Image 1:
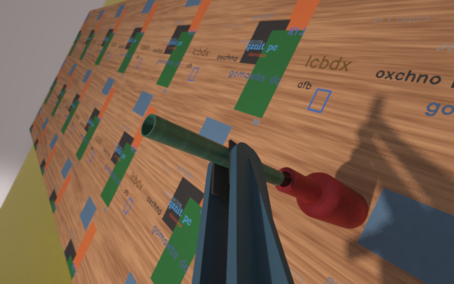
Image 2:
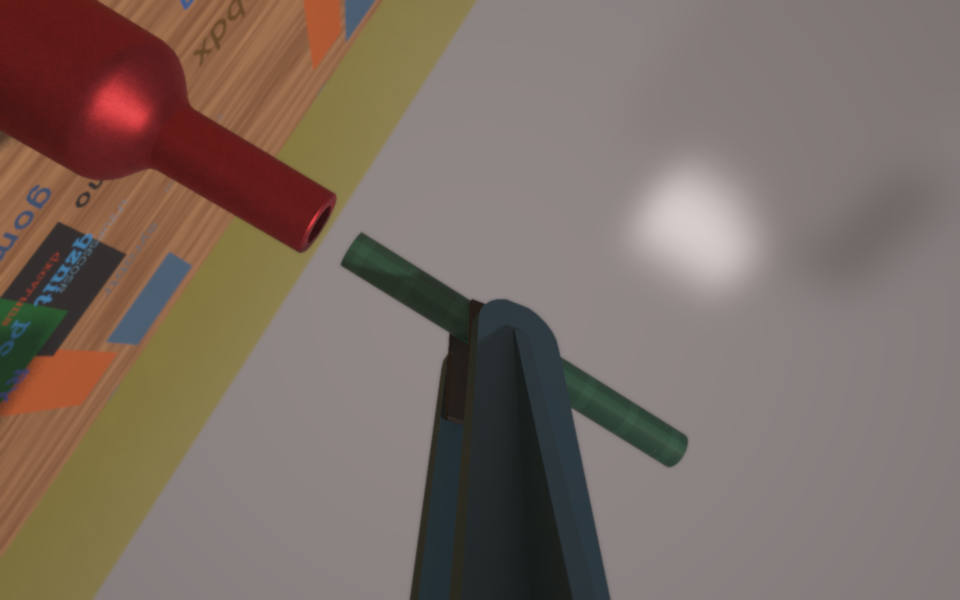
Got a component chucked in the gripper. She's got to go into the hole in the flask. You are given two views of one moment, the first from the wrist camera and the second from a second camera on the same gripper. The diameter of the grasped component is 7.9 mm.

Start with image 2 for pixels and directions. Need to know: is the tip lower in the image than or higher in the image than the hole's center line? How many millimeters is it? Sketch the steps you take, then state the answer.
Tip at [351, 248], hole at [319, 224]
Gap along the axis ≈ 7.9 mm
Pushed straight in, it lands at [316, 228]
Its miss has a component of 5.0 px toward the bottom of the picture
Scale that way ≈ 5.09 px/mm
Offset = 5.0 / 5.09 = 1.0 mm
Final answer: Lower, 1.0 mm
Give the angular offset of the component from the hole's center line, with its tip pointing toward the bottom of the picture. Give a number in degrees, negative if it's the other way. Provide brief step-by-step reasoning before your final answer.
Tip at [351, 248]
50 mm back along its center line: [561, 379]
If it were straight, that would be at [563, 373]
The difference has a component of 6.1 px toward the bottom of the picture
At about 4.85 px/mm, that's 6.1 / 4.85 = 1.3 mm
Its back end leans asin(1.3 / 50) = 1° that way, so its tip points toward the top of the picture
Final answer: -1
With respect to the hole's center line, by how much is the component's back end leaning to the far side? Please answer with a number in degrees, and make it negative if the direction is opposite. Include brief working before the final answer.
If it were straight, the component would be seen about 84° from end-on
It's seen about 83° from end-on
Its back end leans 84 - 83 = 1° to the near side, so its tip points to the far side
Final answer: -1
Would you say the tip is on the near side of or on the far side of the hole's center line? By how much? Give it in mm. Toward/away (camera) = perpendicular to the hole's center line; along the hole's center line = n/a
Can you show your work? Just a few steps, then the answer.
Image 2: tip at [351, 248], hole at [319, 224]
Image 1: tip at [277, 178], hole at [284, 179]
Let g be the gap along the axis, d the offset away from image 2's camera, and s the offset downward in image 2
s ≈ 1.0 mm
In image 2 it looks 7.5 mm out along the axis: 0.99 g + 0.17 d = 7.5
In image 1 it looks 1.1 mm across the axis (down is positive): -0.99 d - 0.14 s = 1.1
Solving: g = 7.8 mm, d = -1.3 mm
Final answer: Near side, 1.3 mm
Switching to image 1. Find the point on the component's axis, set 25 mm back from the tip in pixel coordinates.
[248, 166]
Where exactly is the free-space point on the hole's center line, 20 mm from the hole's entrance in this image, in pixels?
[263, 169]
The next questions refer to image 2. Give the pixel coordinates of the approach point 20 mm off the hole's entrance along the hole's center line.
[407, 276]
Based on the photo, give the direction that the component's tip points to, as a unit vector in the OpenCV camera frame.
[-0.84, -0.53, -0.10]
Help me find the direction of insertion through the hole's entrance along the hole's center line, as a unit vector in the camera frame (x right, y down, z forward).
[-0.85, -0.51, -0.12]
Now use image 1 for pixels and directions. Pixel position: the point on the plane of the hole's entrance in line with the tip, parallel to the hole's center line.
[285, 181]
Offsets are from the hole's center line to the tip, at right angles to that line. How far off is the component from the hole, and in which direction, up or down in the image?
1.1 mm down
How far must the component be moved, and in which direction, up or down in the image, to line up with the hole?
1.1 mm up
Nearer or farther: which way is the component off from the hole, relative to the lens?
Nearer
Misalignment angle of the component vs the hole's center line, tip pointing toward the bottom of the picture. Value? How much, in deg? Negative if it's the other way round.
-1
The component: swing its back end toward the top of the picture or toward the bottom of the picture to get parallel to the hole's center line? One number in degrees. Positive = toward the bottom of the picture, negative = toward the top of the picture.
-1
